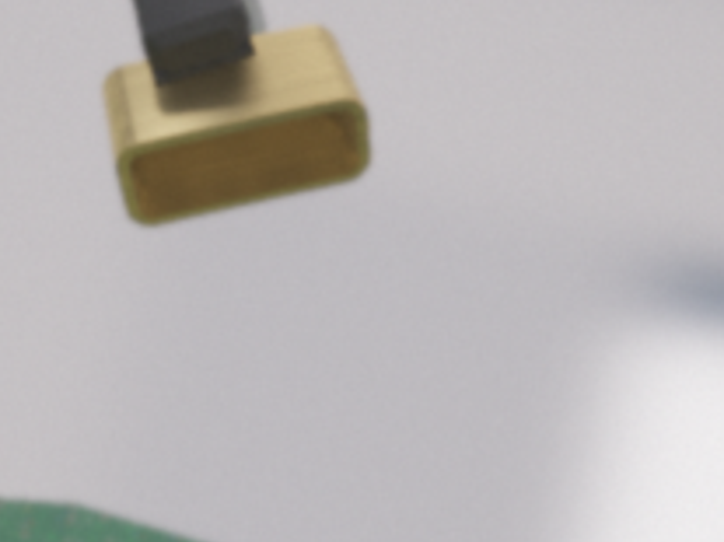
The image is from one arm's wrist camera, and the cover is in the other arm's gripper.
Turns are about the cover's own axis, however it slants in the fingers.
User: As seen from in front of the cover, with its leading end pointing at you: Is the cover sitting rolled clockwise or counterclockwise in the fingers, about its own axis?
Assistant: Clockwise
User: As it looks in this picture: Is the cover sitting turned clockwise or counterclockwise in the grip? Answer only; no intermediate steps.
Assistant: Clockwise
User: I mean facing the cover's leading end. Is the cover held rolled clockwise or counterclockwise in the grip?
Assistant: Clockwise
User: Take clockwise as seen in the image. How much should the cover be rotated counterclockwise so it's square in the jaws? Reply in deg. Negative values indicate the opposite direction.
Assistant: +7
